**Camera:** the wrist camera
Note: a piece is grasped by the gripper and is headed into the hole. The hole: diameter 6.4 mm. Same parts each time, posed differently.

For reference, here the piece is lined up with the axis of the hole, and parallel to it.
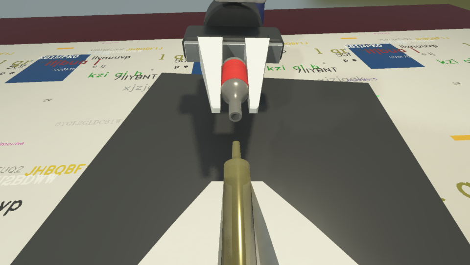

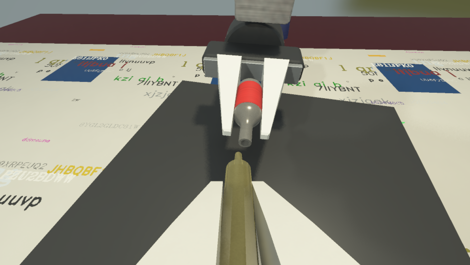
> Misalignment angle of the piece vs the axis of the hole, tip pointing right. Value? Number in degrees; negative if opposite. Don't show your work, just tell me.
-3.6
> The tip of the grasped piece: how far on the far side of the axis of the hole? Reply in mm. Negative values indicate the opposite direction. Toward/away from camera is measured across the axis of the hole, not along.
-0.1

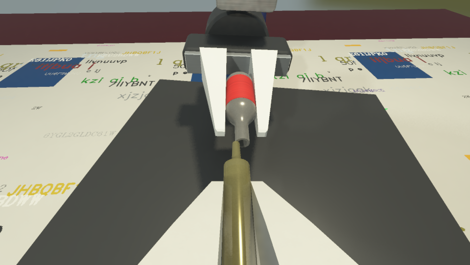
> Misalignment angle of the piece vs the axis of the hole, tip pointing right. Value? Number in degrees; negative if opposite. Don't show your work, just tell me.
-0.1
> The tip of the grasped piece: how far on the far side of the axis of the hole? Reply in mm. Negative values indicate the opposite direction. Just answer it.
-0.2

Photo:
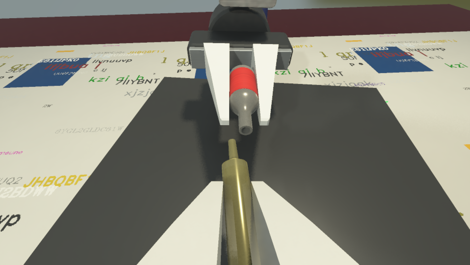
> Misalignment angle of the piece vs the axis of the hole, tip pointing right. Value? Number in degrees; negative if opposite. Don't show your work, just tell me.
-4.4
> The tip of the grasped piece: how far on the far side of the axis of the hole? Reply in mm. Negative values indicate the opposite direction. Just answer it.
-3.5

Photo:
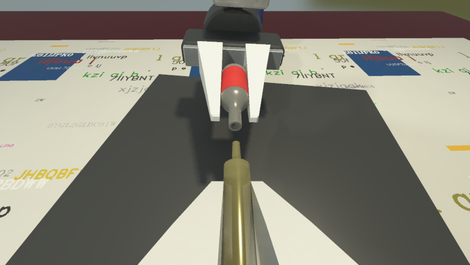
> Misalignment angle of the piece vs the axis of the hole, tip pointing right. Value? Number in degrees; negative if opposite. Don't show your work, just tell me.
0.0
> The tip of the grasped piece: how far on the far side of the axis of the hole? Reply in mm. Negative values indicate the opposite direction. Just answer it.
-2.3

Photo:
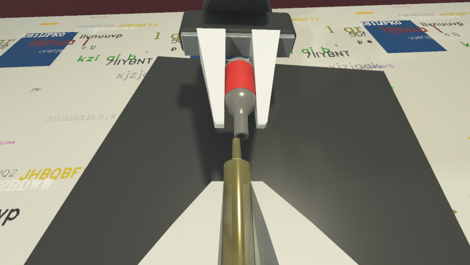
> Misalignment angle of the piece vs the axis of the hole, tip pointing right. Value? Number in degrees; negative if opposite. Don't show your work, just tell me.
0.0
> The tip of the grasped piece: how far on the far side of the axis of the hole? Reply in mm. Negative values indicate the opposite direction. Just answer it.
-2.1

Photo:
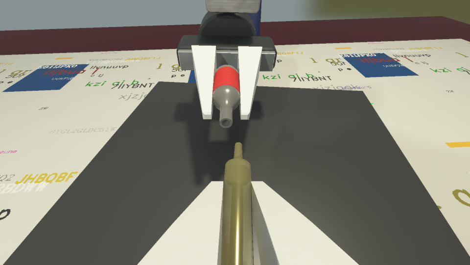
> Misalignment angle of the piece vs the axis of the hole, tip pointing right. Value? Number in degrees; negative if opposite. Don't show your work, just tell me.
+2.8
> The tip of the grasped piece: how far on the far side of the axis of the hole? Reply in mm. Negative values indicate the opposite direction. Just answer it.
-0.1

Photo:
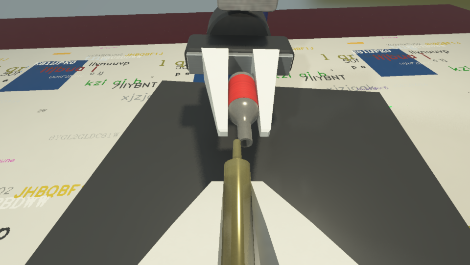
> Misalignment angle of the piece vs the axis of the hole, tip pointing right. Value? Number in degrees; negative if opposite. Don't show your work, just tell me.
+1.2
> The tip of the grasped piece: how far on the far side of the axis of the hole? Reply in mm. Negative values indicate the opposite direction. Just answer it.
-2.5
